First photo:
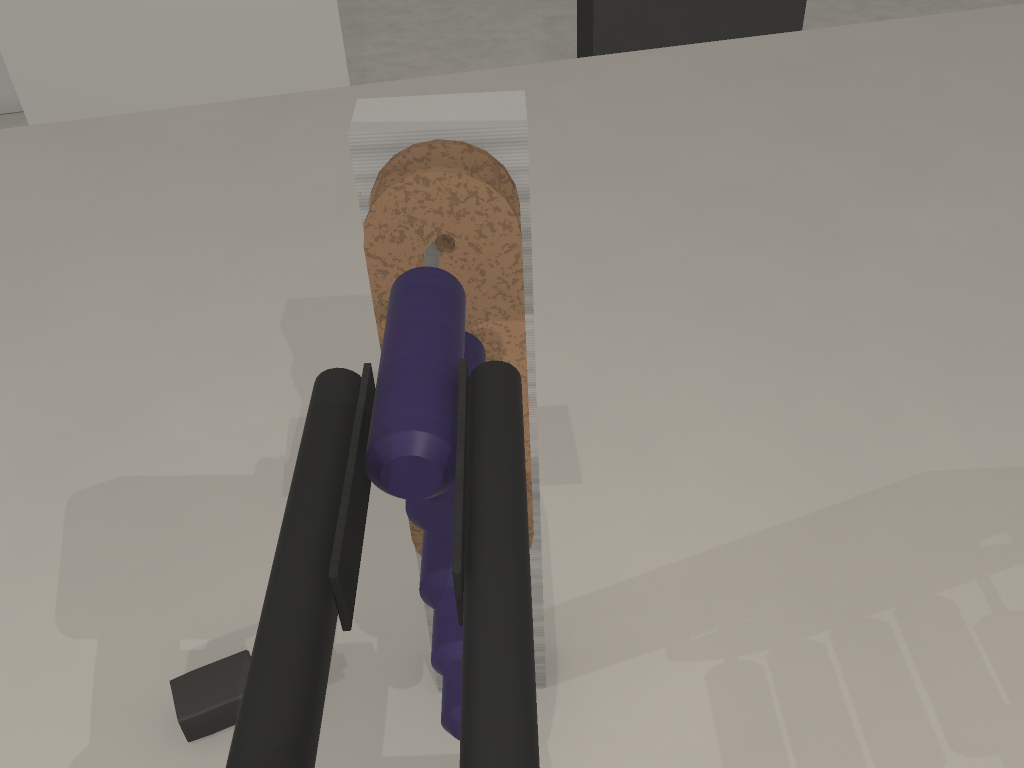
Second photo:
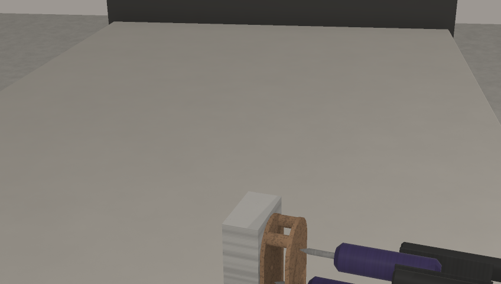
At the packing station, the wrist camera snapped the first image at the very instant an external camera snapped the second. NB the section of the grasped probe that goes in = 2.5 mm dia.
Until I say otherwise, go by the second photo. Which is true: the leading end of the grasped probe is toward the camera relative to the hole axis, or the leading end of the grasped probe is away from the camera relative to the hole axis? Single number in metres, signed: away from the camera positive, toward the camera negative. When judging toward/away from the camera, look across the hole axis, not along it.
-0.0020

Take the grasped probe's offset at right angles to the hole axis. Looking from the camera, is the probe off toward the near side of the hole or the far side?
Near side

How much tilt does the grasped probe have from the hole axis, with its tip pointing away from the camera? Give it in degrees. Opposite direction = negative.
0

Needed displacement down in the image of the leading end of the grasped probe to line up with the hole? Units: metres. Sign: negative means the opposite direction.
-0.0002

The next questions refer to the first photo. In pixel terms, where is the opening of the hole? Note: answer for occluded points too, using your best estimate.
[444, 243]

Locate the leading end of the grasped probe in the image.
[432, 242]

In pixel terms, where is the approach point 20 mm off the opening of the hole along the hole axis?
[440, 312]

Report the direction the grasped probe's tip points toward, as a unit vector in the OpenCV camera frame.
[-0.02, -0.63, 0.78]

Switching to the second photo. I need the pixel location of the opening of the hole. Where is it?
[298, 248]

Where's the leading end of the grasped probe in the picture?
[299, 249]

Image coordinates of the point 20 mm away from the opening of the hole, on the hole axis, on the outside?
[347, 257]

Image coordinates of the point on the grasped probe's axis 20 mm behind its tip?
[349, 258]

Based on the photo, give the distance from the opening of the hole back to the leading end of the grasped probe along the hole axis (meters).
0.0010

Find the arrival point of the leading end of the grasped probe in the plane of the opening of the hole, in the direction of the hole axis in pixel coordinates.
[297, 249]

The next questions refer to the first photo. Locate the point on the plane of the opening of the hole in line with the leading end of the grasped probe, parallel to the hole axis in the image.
[433, 239]
